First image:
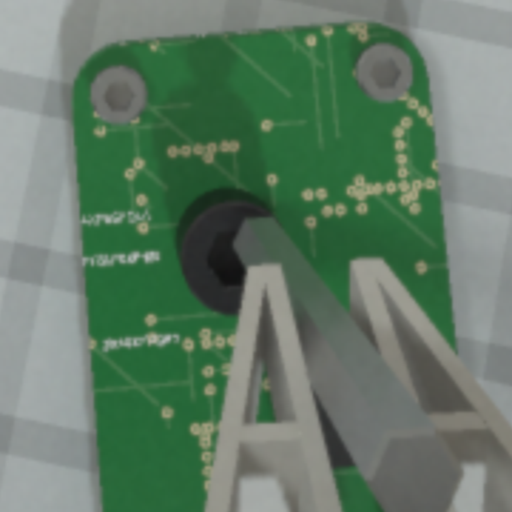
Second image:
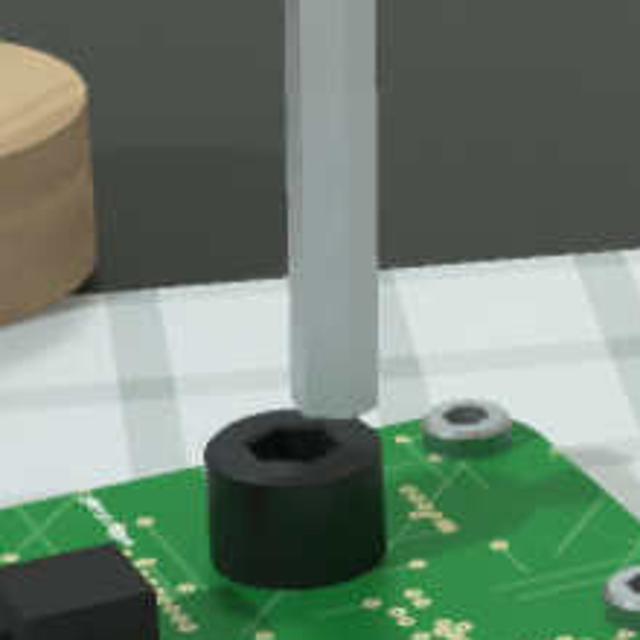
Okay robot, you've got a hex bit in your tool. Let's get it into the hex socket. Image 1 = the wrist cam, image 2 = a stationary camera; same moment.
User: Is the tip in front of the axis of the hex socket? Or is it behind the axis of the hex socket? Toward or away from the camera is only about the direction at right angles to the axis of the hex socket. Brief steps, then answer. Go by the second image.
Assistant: The second image: tip at (334, 407), hex socket at (293, 442)
The first image: tip at (260, 242), hex socket at (236, 259)
Let g be the gap along the axis, d the offset away from the second image's camera, and s the offset to the right in the second image
s ≈ 2.9 mm
In the second image it looks 2.2 mm out along the axis: 0.91 g + 0.42 d = 2.2
In the first image it looks -0.3 mm out along the axis: 0.25 g - 0.66 d - 0.71 s = -0.3
Solving: g = 3.1 mm, d = -1.5 mm
Answer: In front

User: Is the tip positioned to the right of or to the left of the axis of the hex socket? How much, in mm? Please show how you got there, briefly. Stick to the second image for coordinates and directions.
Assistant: Tip at (334, 407), hex socket at (293, 442)
Gap along the axis ≈ 3.1 mm
Pushed straight in, it lands at (336, 448)
Its miss has a component of 43.2 px to the right
Scale that way ≈ 14.77 px/mm
Offset = 43.2 / 14.77 = 2.9 mm
Answer: 2.9 mm right

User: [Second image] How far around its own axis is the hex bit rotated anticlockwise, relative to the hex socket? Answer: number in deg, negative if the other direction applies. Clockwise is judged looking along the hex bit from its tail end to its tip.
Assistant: -2
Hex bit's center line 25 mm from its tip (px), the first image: (295, 296)
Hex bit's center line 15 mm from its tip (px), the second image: (332, 200)
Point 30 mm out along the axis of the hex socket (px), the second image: (272, 28)
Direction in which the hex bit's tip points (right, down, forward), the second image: [-0.02, 0.94, 0.33]
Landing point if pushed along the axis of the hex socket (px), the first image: (256, 236)
